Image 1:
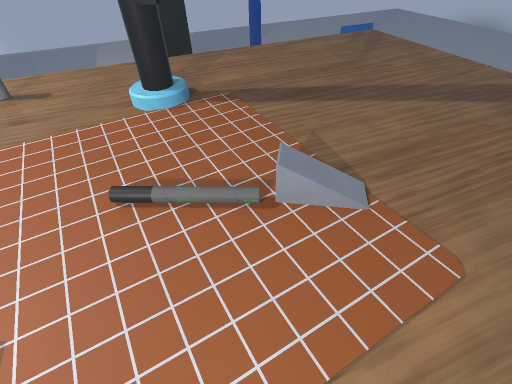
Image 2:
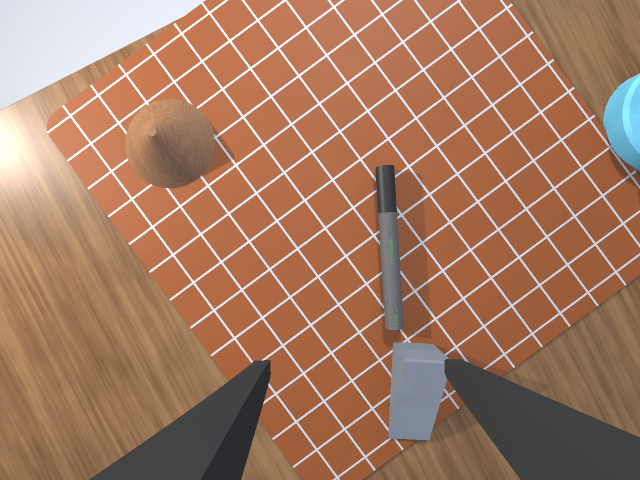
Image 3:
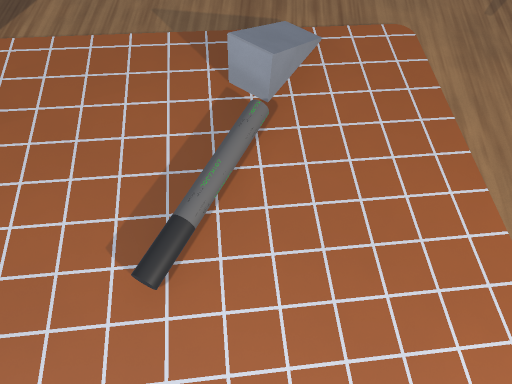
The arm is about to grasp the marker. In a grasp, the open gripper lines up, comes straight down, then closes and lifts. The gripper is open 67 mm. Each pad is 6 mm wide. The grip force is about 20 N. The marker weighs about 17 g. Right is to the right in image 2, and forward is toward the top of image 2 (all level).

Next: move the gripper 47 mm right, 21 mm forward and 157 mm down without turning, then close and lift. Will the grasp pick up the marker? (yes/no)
no
